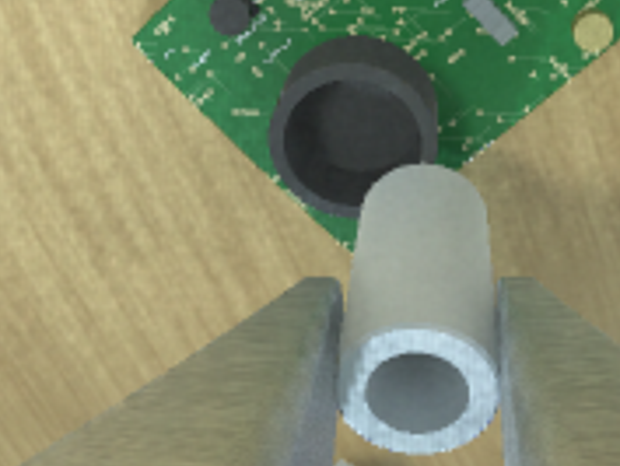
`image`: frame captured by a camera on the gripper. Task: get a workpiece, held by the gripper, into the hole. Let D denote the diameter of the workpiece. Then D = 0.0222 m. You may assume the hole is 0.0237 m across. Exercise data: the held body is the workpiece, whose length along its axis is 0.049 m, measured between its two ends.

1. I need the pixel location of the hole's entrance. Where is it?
[352, 144]
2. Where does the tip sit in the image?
[424, 221]
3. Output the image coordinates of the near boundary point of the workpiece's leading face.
[430, 164]
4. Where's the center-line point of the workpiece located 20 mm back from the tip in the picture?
[421, 280]
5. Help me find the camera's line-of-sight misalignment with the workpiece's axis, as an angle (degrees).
28°
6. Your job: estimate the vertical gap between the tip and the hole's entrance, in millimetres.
1 mm
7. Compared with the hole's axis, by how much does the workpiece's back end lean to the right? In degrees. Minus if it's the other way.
-1
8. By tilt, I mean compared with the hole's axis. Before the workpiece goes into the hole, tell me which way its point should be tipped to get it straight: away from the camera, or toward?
Toward
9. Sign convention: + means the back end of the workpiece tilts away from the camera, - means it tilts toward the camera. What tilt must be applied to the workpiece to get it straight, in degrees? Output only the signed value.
+2
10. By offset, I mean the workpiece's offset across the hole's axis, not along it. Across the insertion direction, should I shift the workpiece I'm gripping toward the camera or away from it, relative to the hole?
I should shift it toward the camera.
